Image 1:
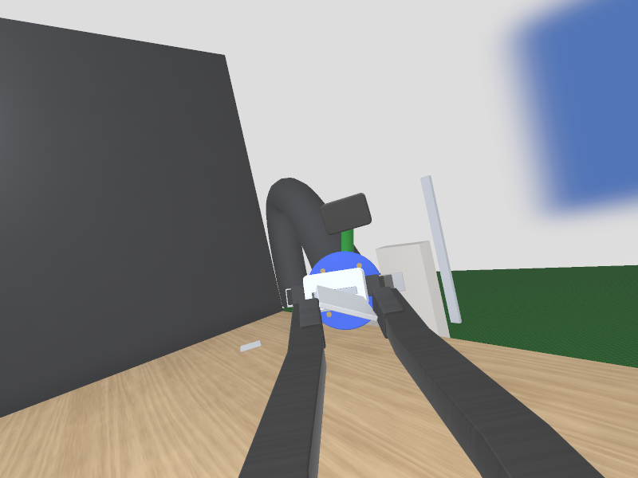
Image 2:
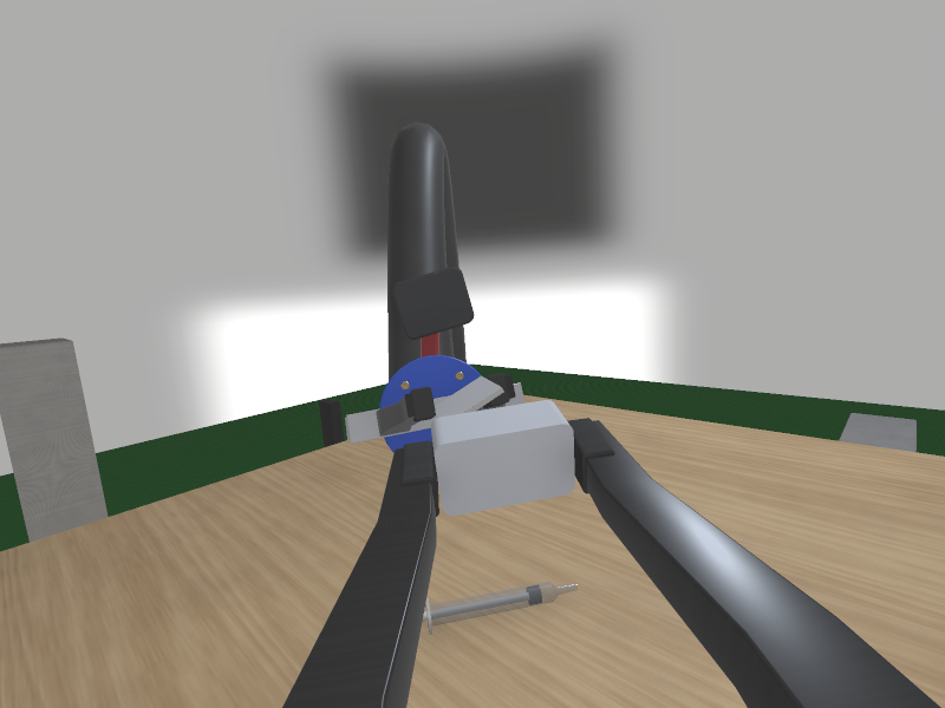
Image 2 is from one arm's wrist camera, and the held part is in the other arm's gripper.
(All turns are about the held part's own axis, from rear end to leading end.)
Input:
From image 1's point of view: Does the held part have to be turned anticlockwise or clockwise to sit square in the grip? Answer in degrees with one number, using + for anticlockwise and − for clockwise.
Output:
23.1
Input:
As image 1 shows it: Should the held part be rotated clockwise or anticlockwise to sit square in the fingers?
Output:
anticlockwise
